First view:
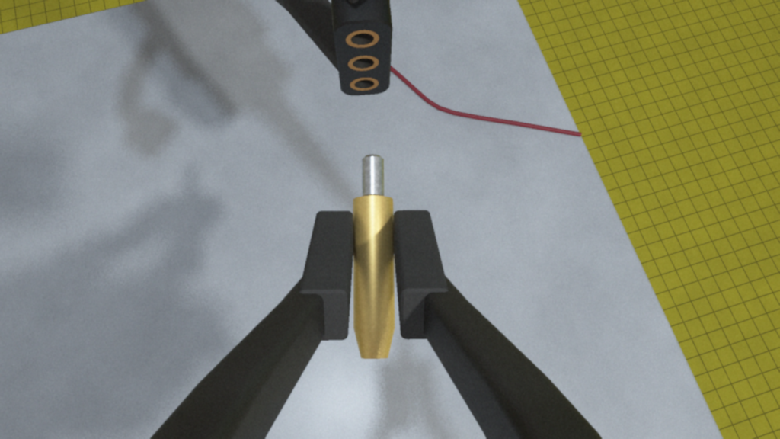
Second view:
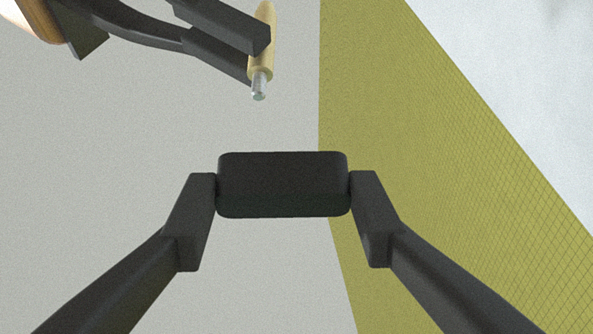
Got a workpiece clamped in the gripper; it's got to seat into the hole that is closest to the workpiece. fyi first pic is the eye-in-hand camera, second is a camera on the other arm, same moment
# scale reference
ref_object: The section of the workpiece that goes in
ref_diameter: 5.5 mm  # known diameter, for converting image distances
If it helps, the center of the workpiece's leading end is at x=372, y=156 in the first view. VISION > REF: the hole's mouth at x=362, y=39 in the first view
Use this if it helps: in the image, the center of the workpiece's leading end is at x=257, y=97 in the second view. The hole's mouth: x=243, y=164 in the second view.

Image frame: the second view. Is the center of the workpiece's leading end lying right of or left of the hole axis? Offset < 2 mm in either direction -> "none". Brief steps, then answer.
Tip at x=257, y=97, hole at x=243, y=164
Gap along the axis ≈ 29.9 mm
Pushed straight in, it lands at x=256, y=164
Its miss has a component of 12.8 px right
Scale that way ≈ 3.07 px/mm
Offset = 12.8 / 3.07 = 4.2 mm
Answer: right

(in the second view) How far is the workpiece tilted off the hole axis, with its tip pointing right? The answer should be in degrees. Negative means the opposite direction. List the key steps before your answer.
Tip at x=257, y=97
30 mm back along its center line: x=263, y=38
If it were straight, that would be at x=259, y=43
The difference has a component of 3.6 px right
At about 2.5 px/mm, that's 3.6 / 2.5 = 1.4 mm
Its tail end leans asin(1.4 / 30) = 3° that way, so its tip points left
Answer: -3

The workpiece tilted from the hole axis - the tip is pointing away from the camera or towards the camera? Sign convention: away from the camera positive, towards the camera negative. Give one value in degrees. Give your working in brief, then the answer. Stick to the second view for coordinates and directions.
Tip at x=257, y=97
30 mm back along its center line: x=263, y=38
If it were straight, that would be at x=259, y=43
The difference has a component of 4.8 px towards the camera
At about 2.0 px/mm, that's 4.8 / 2.0 = 2.4 mm
Its tail end leans asin(2.4 / 30) = 5° that way, so its tip points away from the camera
Answer: 5
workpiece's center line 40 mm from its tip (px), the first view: x=374, y=319
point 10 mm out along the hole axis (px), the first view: x=365, y=75
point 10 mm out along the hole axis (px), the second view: x=244, y=140
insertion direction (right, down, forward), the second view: [0.03, 0.82, -0.58]
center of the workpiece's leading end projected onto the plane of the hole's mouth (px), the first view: x=363, y=47
